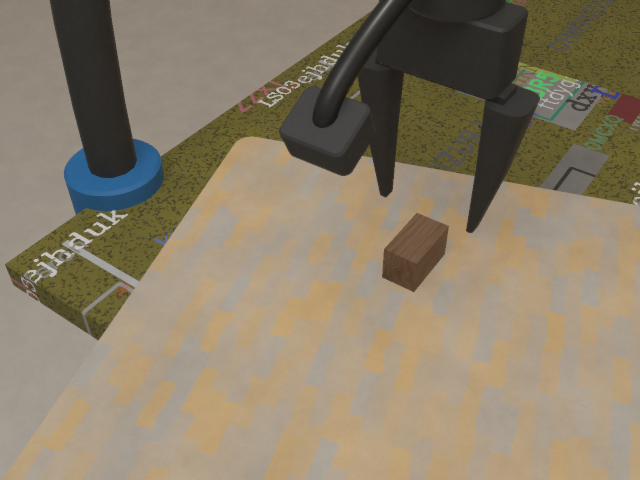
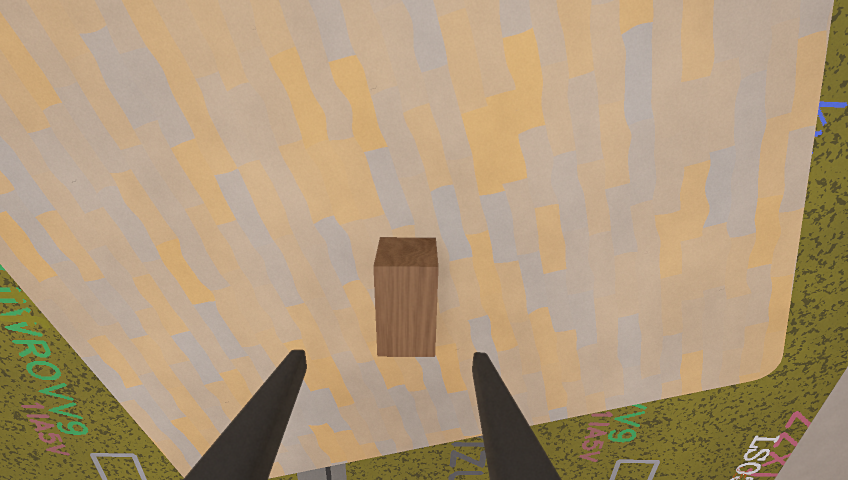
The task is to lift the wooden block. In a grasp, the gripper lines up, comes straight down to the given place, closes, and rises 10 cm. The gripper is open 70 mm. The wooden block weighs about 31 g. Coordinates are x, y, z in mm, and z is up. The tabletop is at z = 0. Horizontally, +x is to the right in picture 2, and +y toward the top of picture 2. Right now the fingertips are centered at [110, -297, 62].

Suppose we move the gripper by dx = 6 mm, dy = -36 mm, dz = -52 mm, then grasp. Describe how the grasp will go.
The fingers miss it, and close on air.
